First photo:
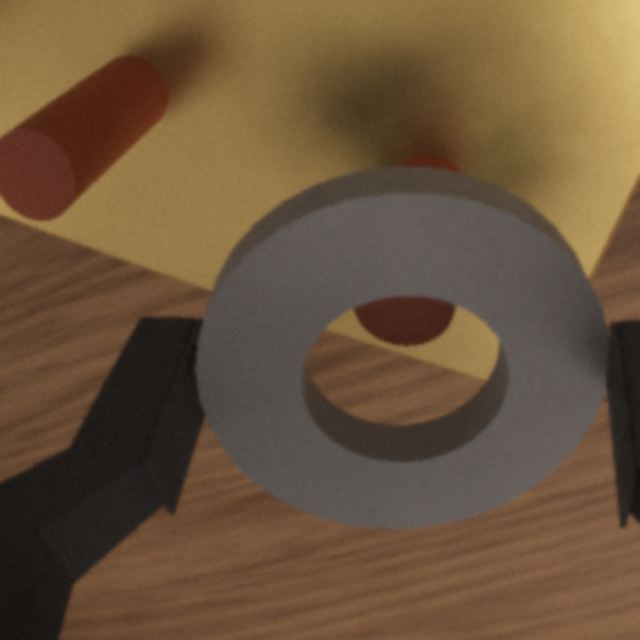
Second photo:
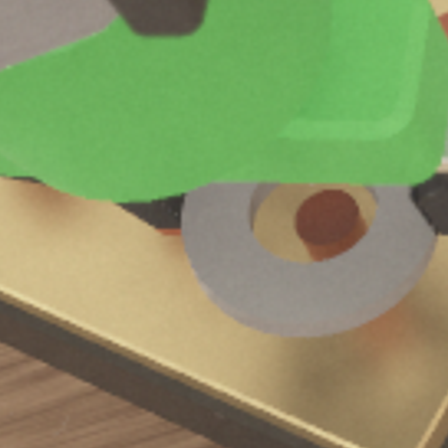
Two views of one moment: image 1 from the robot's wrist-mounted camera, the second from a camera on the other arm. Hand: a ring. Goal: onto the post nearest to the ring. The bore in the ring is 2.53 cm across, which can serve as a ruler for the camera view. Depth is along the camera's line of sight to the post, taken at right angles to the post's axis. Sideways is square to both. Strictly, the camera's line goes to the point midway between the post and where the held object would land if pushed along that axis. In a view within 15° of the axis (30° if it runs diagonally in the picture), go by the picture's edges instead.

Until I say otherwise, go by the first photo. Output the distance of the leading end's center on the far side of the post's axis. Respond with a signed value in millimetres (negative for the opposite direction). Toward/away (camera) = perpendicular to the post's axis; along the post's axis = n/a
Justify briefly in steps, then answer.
The first photo: leading end at [401, 349], post at [403, 303]
The second photo: leading end at [316, 223], post at [326, 216]
Let g be the gap along the axis, d the offset away from the first photo's camera, and s the offset to the right in the first photo
s ≈ 1.0 mm
In the first photo it looks 5.8 mm out along the axis: 0.54 g + 0.84 d - 0.01 s = 5.8
In the second photo it looks -0.4 mm out along the axis: 0.55 g - 0.55 d - 0.63 s = -0.4
Solving: g = 4.5 mm, d = 4.0 mm
Answer: 4.0

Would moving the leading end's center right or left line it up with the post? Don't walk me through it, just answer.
Left

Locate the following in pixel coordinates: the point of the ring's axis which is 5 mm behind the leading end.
[404, 371]

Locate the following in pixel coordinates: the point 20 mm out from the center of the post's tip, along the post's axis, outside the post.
[383, 397]

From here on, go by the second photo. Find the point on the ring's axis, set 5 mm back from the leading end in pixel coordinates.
[314, 212]

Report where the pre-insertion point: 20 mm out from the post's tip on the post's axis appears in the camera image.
[301, 169]

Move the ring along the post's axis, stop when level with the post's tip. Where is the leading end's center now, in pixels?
[322, 234]

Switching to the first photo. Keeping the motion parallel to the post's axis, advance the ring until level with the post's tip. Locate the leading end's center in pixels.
[405, 330]

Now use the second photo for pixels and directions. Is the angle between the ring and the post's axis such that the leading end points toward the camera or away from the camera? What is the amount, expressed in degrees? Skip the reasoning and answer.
Away, 6 degrees

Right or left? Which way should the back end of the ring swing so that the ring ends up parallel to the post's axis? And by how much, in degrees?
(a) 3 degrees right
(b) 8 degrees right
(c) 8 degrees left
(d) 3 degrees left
c

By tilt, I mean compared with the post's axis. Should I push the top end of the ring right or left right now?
Left
